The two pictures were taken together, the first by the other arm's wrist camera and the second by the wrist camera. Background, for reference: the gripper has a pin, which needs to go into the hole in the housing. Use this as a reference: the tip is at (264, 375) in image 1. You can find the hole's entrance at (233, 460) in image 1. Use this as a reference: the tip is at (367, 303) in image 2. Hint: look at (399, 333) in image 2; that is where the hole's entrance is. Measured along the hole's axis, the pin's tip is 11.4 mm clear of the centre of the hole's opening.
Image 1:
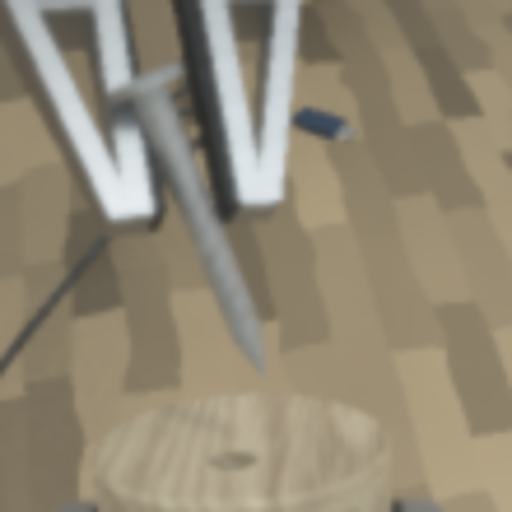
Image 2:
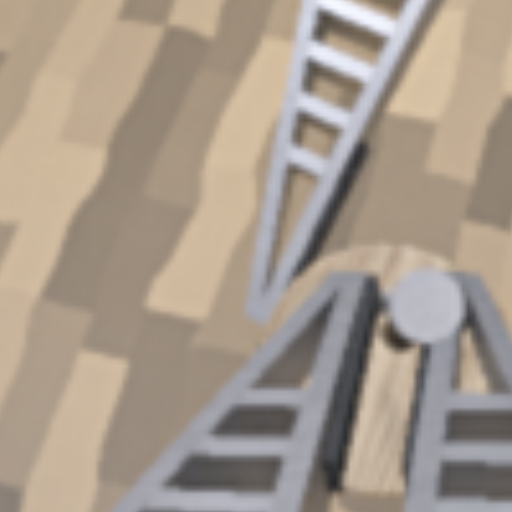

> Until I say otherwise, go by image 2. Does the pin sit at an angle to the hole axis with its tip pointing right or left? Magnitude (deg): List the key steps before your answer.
Tip at (367, 303)
30 mm back along its center line: (416, 305)
If it were straight, that would be at (326, 304)
The difference has a component of 87.5 px right
At about 8.91 px/mm, that's 87.5 / 8.91 = 9.8 mm
Its tail end leans asin(9.8 / 30) = 19° that way, so its tip points left
Final answer: left, 19°
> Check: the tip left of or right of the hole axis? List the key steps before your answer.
Tip at (367, 303), hole at (399, 333)
Gap along the axis ≈ 11.4 mm
Pushed straight in, it lands at (379, 303)
Its miss has a component of 20.0 px left
Scale that way ≈ 6.76 px/mm
Offset = 20.0 / 6.76 = 3.0 mm
Final answer: left
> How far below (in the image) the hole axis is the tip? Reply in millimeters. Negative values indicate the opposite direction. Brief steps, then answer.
Tip at (367, 303), hole at (399, 333)
Gap along the axis ≈ 11.4 mm
Pushed straight in, it lands at (379, 303)
Its miss has a component of 29.4 px up in the image
Scale that way ≈ 6.83 px/mm
Offset = 29.4 / 6.83 = 4.3 mm
Final answer: -4.3
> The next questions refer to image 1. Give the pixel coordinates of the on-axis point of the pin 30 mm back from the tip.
(163, 127)
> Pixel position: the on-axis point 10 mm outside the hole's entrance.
(228, 380)
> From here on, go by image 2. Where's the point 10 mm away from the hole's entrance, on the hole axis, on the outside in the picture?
(390, 335)
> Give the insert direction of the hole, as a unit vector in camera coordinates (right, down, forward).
[0.03, -0.01, 1.00]
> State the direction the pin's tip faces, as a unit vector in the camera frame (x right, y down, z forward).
[-0.30, -0.01, 0.95]
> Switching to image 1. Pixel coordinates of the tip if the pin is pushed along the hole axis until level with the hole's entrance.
(268, 468)
